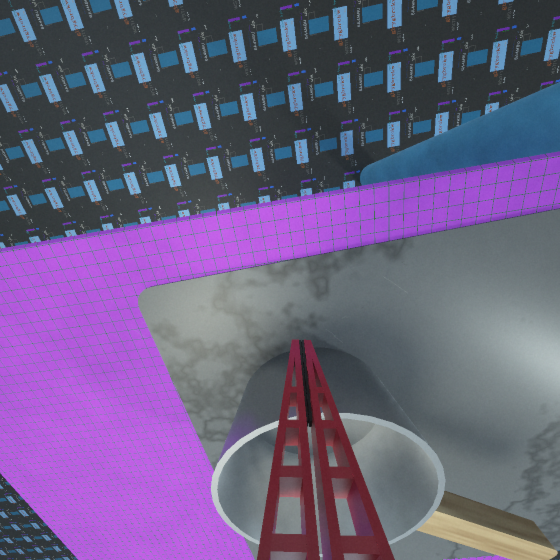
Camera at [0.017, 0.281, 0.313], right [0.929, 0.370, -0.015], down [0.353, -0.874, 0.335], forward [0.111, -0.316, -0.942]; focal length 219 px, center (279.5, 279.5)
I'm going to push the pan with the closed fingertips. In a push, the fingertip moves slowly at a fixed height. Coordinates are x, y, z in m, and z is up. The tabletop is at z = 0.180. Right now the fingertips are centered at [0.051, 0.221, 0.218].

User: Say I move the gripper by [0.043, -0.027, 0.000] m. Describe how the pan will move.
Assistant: It slides, and turns clockwise by about 10° (seen from above).
